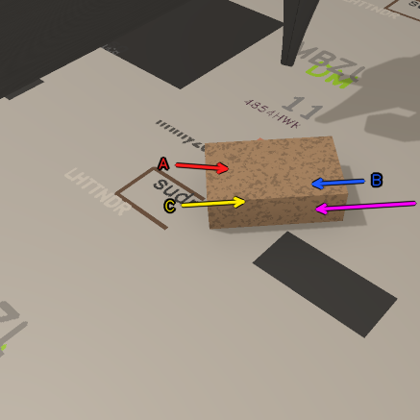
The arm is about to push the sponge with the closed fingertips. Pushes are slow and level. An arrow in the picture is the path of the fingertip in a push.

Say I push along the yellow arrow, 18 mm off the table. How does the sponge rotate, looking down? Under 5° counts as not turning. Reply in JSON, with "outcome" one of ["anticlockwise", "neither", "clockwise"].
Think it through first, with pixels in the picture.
The push goes from (182, 205) to (242, 201).
In the picture, it goes mostly right.
The center of mass is at (272, 181). Projected to the push's height, it's at (272, 176).
The push's line passes below the center of mass.
Pushing right, below the center of mass, turns it counterclockwise.
Answer: {"outcome": "anticlockwise"}
